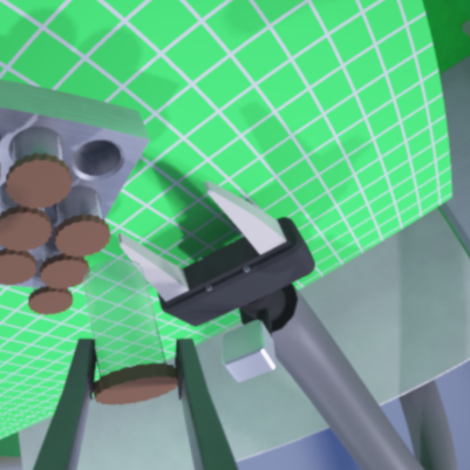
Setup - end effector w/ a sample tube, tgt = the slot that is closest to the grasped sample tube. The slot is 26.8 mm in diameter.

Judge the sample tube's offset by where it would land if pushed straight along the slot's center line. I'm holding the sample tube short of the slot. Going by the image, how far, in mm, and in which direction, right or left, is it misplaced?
4.4 mm, left

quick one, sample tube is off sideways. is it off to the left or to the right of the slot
to the left

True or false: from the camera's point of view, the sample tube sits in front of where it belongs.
True
